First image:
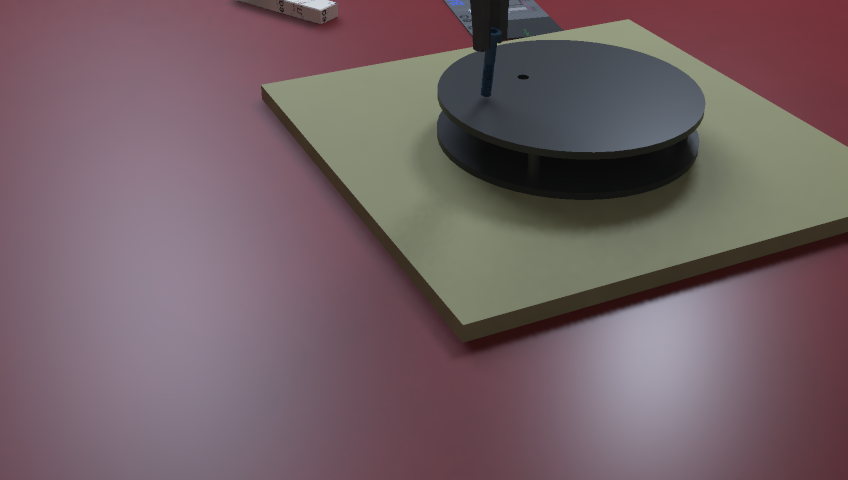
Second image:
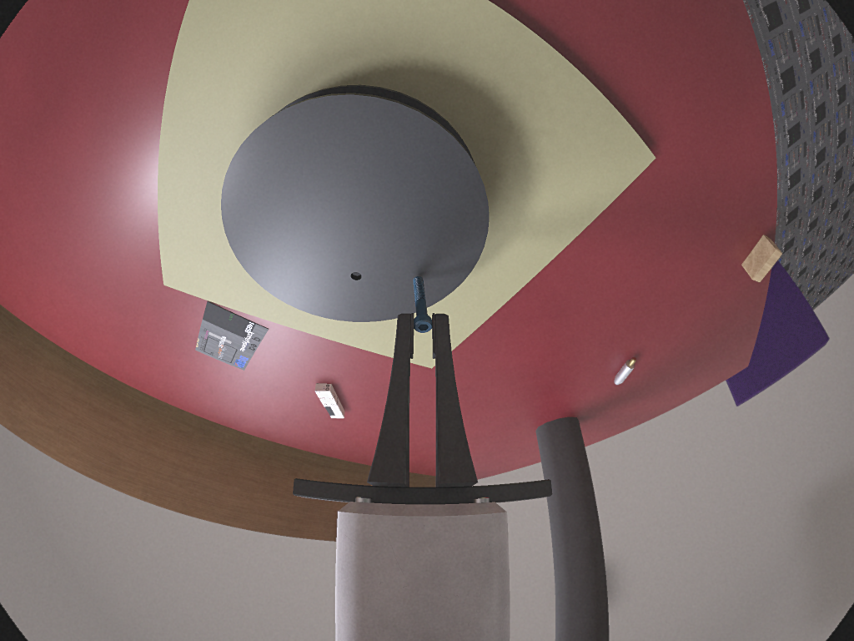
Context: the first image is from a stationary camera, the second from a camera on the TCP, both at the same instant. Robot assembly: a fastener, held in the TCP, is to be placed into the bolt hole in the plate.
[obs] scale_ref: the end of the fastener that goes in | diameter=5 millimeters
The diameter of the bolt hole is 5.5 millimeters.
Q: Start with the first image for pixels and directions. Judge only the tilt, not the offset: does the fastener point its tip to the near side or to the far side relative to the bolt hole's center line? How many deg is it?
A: 4.9° to the far side
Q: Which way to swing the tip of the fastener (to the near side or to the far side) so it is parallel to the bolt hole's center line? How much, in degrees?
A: 4.9° to the near side
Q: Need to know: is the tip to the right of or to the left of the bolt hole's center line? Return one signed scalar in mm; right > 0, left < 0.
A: -16.4
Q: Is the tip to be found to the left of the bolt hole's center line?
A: yes
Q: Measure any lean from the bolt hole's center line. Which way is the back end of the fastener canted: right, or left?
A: It's canted right.
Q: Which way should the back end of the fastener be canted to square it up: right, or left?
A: It should be canted left.
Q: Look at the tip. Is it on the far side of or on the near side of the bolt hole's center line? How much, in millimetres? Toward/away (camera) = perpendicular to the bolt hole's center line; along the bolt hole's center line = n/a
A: 25.1 mm to the near side
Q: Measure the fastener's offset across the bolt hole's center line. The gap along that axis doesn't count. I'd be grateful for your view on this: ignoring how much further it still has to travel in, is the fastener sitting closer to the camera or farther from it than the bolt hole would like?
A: closer
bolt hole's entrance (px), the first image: [523, 77]
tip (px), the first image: [485, 94]
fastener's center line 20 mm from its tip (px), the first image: [490, 54]
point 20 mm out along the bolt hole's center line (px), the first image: [525, 36]
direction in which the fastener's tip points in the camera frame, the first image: [-0.06, 0.79, 0.60]
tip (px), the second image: [418, 280]
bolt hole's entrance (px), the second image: [356, 276]
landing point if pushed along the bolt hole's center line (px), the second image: [418, 277]
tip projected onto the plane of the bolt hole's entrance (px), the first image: [485, 98]
